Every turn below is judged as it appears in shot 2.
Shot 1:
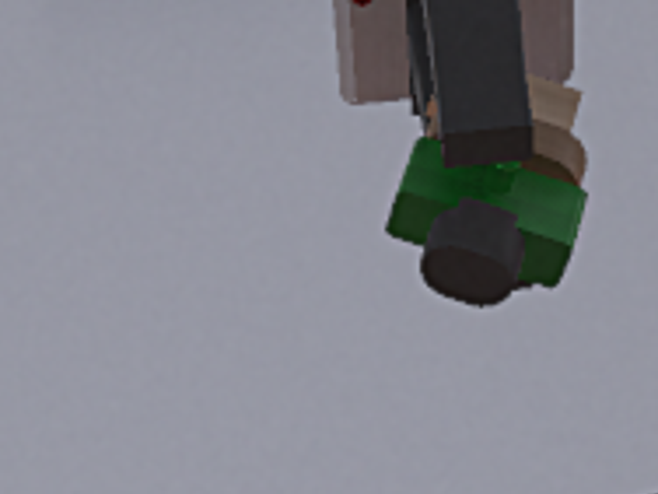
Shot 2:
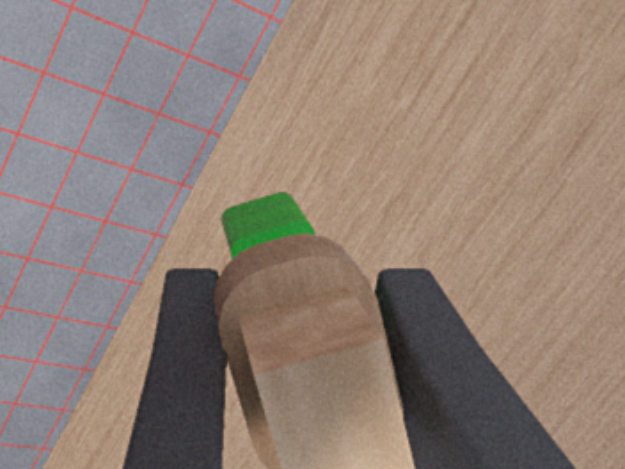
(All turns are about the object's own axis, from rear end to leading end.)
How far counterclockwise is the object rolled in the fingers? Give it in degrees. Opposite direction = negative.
+17
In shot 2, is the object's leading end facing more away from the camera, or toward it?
Away
